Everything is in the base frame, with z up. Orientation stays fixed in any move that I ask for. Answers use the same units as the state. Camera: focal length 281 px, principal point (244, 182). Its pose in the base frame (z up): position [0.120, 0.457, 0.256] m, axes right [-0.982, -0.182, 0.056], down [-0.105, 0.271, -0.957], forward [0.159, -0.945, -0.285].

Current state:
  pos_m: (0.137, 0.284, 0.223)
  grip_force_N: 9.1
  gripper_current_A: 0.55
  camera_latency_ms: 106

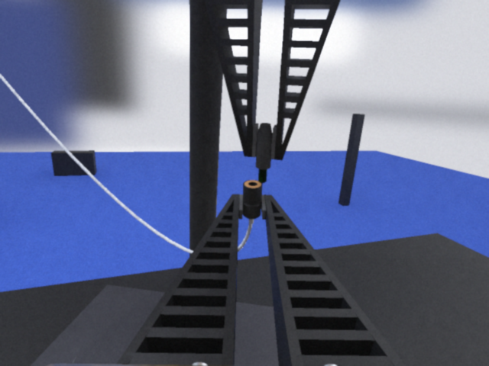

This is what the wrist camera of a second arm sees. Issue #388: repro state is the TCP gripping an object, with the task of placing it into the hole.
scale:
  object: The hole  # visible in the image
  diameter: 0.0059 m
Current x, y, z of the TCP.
(0.137, 0.284, 0.223)

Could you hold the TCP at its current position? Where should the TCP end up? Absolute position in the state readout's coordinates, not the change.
(0.137, 0.284, 0.223)

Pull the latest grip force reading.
9.1 N
